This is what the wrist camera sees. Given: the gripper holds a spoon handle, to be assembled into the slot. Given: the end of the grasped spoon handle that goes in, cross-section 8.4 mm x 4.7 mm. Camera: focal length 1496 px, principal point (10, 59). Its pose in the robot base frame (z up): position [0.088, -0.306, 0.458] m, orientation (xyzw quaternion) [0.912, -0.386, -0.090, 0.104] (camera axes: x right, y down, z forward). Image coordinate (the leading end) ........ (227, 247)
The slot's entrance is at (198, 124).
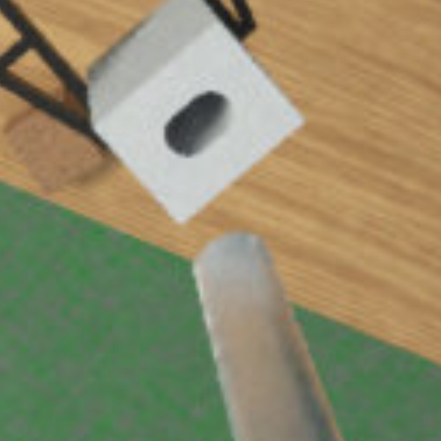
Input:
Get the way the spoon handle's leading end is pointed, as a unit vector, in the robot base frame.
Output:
[-0.06, 0.02, -1.00]
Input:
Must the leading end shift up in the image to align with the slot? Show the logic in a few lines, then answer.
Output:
Leading end at (227, 247), slot at (198, 124)
Gap along the axis ≈ 28.9 mm
Pushed straight in, it lands at (201, 182)
Its miss has a component of 58.0 px down in the image
Scale that way ≈ 7.56 px/mm
Offset = 58.0 / 7.56 = 7.7 mm
So: yes
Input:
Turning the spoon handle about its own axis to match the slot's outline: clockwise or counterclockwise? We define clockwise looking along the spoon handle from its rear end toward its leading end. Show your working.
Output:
Across its leading end, its midline runs from (206, 257) to (247, 238)
Matched to the slot, that would run from (209, 261) to (244, 233)
So it's rolled about 16° clockwise
So: counterclockwise
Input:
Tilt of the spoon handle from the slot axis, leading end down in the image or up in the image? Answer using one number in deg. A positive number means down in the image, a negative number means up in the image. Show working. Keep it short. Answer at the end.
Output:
Leading end at (227, 247)
30 mm back along its center line: (263, 363)
If it were straight, that would be at (265, 345)
The difference has a component of 18.8 px down in the image
At about 10.49 px/mm, that's 18.8 / 10.49 = 1.8 mm
Its rear end leans asin(1.8 / 30) = 3° that way, so its leading end points up in the image
So: -3
